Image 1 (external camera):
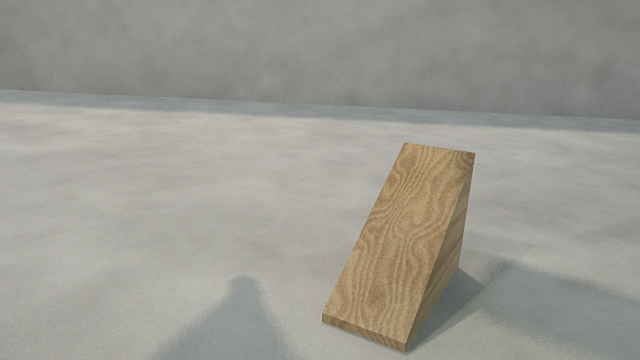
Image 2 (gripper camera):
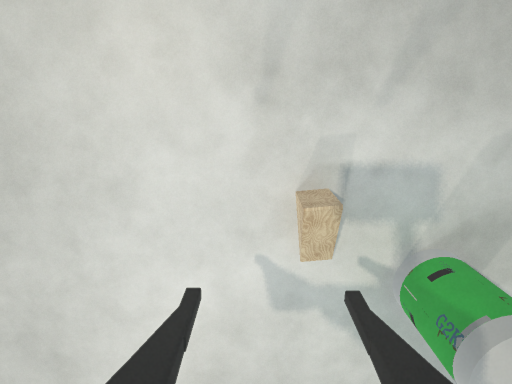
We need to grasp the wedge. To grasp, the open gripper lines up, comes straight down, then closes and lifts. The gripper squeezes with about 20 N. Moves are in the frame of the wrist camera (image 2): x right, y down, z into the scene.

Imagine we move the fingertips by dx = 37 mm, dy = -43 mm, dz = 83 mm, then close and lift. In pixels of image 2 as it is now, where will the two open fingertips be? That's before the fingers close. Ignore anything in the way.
(266, 205) and (362, 206)

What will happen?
It's held firmly, and lifts cleanly.
